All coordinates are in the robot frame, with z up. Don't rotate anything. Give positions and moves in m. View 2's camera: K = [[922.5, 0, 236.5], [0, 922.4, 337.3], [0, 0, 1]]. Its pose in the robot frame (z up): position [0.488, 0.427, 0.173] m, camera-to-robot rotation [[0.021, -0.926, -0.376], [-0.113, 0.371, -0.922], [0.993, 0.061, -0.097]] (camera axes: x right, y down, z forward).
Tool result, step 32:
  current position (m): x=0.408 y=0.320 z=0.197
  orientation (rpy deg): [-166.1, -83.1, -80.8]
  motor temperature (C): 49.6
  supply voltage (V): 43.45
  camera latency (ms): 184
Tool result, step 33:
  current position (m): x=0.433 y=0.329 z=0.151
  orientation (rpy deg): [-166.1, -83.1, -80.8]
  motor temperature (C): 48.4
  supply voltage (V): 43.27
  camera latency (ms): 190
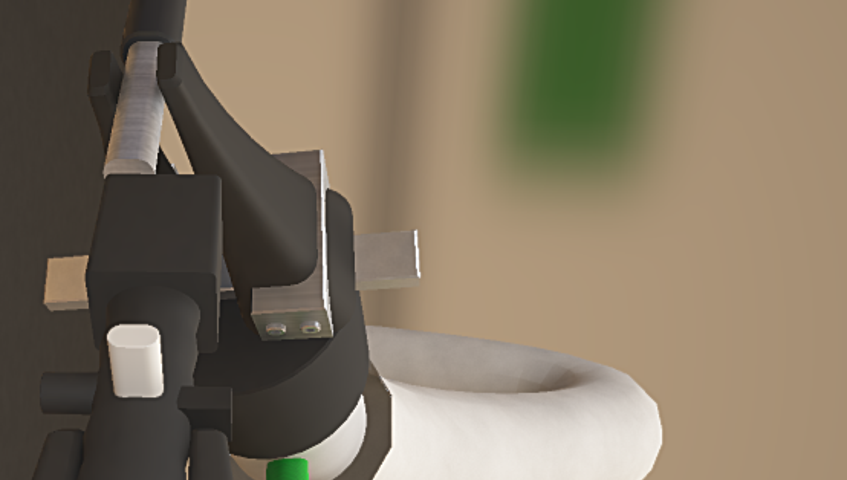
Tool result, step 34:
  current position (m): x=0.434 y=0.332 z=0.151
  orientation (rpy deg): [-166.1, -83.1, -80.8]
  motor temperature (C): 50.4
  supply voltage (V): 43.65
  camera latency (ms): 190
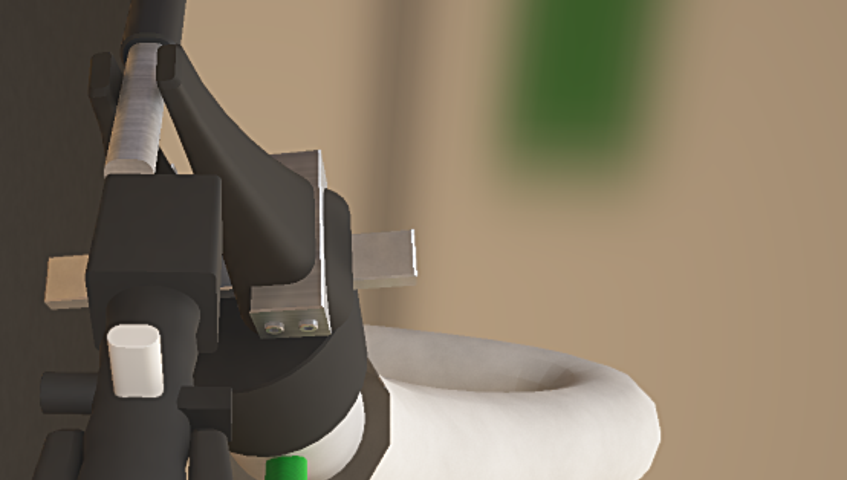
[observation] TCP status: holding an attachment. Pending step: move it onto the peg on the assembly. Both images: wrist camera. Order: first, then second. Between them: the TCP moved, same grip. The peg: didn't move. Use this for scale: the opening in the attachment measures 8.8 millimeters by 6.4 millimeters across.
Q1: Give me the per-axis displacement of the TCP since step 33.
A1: x=0.001 y=0.003 z=0.000

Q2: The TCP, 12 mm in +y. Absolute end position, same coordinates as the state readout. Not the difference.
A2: x=0.434 y=0.344 z=0.151
